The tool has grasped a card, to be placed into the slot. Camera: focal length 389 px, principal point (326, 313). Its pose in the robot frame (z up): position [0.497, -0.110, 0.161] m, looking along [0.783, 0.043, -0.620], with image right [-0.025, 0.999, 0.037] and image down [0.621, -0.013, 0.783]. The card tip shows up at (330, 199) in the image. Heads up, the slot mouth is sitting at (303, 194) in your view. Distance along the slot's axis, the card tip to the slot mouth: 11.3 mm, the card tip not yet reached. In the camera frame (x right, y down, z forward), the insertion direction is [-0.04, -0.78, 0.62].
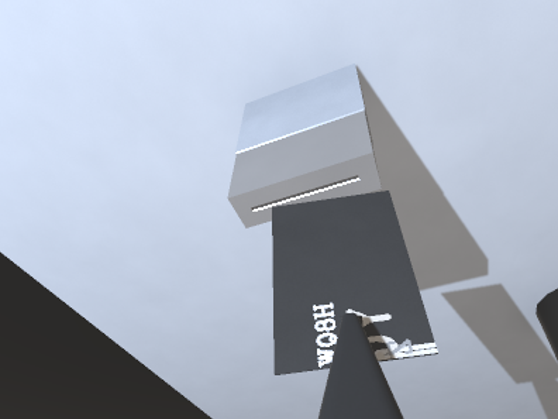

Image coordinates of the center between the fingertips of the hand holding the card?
(350, 326)
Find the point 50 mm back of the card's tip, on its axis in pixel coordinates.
(343, 281)
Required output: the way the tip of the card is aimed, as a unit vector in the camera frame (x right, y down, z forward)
[-0.09, -0.80, 0.59]
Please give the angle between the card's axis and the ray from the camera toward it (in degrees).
37.7 degrees
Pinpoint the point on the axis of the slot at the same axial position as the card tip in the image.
(303, 208)
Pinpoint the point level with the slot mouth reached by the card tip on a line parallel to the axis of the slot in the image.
(329, 184)
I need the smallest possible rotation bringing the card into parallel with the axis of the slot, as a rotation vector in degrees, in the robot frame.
[3, -2, 0]
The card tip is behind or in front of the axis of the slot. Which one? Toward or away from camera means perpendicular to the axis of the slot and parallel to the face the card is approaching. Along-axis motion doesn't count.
in front
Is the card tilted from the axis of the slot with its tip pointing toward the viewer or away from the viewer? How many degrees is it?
toward, 2.1 degrees
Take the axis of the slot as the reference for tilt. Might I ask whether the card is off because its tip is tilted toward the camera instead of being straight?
Yes
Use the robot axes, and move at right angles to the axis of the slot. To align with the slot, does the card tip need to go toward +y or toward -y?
-y
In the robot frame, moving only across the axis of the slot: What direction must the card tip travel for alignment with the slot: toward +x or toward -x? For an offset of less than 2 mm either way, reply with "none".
+x
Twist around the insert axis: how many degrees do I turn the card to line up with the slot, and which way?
11.9°, counterclockwise
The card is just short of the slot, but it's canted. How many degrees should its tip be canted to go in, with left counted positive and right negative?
-3.1°
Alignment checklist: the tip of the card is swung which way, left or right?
left
